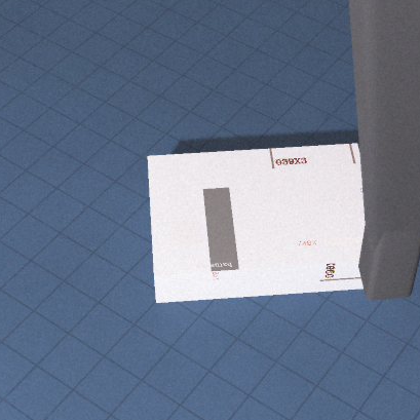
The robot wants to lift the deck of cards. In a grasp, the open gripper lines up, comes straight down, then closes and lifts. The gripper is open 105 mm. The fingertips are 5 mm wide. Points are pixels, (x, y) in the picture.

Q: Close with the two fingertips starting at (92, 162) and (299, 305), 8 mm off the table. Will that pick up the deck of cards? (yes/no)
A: no
